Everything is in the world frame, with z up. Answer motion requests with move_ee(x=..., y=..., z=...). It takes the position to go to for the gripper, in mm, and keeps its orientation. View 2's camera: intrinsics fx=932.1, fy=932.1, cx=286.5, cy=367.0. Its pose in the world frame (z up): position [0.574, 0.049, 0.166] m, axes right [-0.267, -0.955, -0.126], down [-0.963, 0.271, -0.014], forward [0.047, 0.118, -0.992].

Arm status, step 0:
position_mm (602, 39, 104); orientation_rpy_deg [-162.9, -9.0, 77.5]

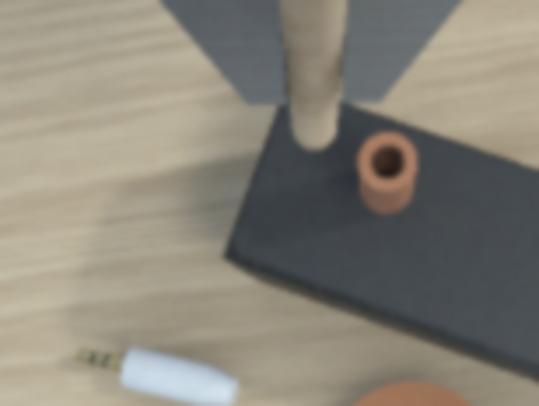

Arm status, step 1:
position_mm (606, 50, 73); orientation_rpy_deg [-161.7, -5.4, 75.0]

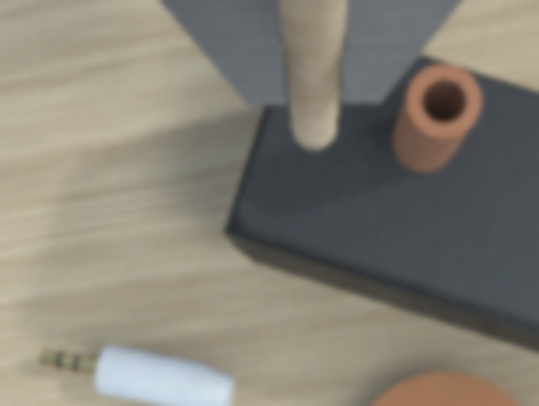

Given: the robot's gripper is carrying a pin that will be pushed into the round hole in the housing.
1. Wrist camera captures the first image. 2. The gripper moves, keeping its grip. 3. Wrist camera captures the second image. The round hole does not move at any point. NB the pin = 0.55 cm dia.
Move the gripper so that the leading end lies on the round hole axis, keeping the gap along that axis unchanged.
move_ee(x=605, y=33, z=72)
